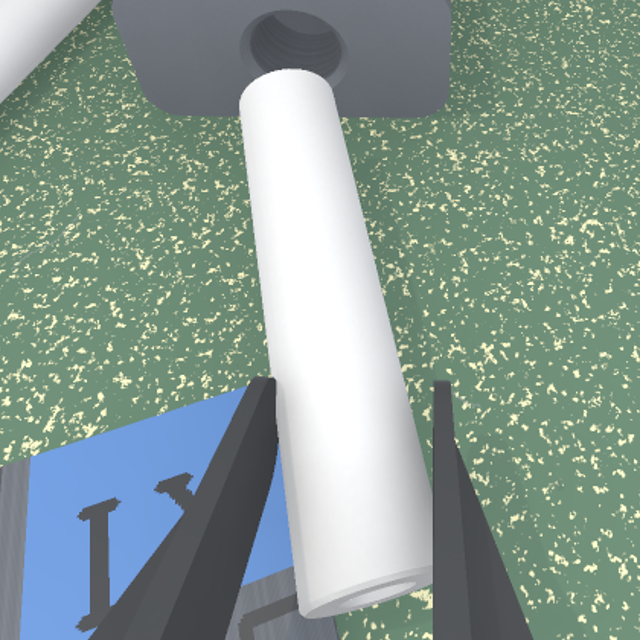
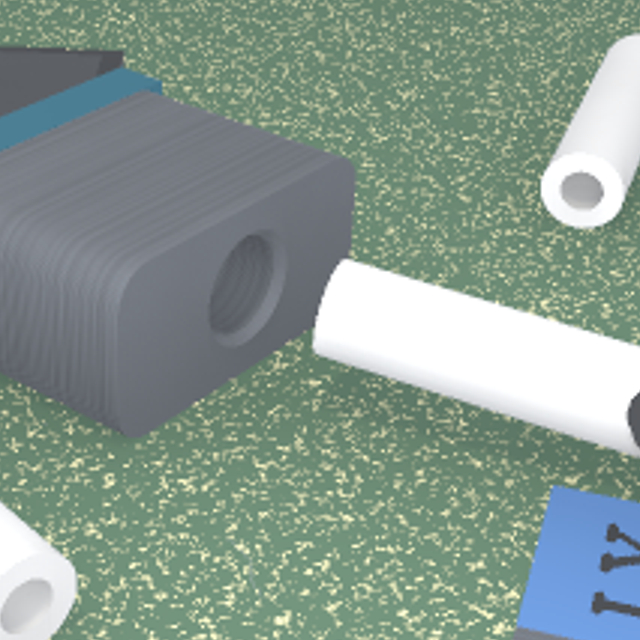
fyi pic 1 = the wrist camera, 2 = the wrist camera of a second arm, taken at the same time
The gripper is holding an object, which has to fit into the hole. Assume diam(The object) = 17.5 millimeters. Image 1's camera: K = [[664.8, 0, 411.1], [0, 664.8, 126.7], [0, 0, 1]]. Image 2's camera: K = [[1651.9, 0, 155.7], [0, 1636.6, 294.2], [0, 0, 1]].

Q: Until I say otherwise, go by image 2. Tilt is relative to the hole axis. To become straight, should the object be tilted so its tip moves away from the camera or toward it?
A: It should be tilted so its tip moves away from the camera.
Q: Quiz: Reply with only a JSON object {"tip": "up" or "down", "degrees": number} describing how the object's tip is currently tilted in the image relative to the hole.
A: {"tip": "down", "degrees": 5}
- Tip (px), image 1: (287, 103)
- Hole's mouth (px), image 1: (294, 55)
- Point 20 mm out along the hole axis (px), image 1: (278, 122)
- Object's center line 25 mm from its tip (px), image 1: (307, 211)
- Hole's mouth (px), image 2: (248, 288)
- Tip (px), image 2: (331, 306)
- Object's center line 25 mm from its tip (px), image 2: (470, 349)
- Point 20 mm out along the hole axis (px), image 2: (340, 326)
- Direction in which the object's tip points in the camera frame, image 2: [-0.90, -0.29, 0.32]
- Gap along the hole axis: 17.0 mm
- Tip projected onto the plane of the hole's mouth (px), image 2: (254, 275)
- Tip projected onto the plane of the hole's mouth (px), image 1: (300, 47)
